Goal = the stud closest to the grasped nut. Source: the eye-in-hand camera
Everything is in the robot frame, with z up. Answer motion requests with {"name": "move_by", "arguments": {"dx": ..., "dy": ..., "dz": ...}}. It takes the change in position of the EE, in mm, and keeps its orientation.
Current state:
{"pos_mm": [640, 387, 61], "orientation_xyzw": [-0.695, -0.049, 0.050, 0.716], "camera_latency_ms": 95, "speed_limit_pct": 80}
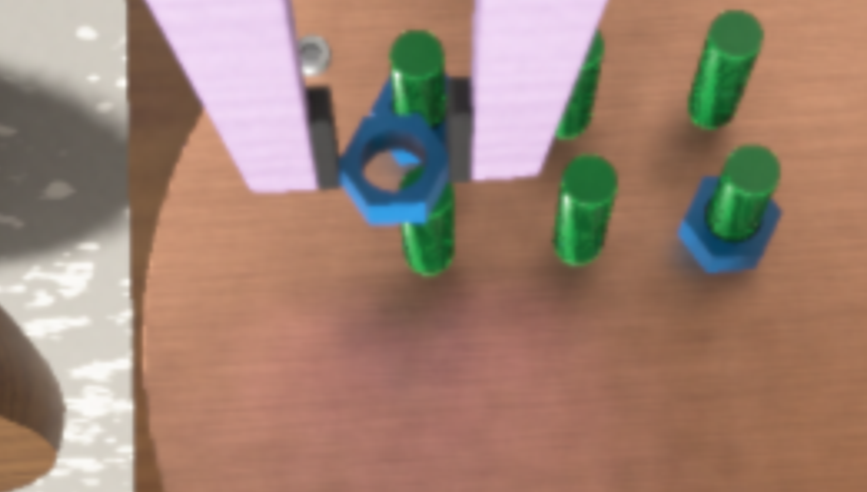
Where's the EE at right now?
[640, 387, 61]
